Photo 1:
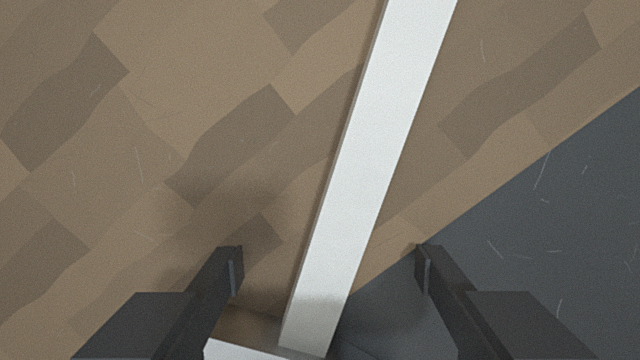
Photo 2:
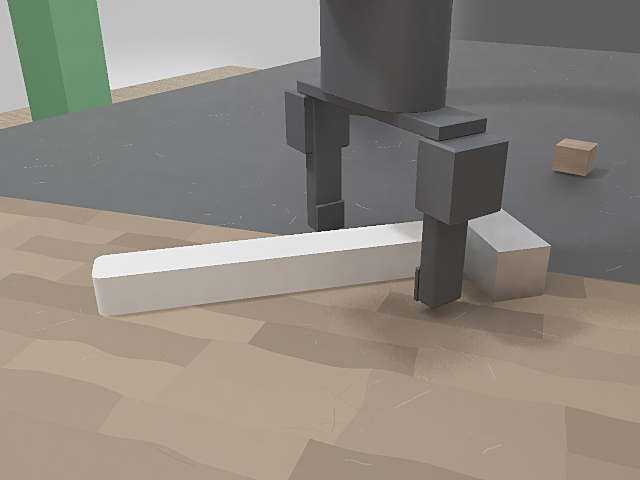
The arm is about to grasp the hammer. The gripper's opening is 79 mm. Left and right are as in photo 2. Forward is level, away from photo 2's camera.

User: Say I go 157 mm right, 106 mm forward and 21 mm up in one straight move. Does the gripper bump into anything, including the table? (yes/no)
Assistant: yes
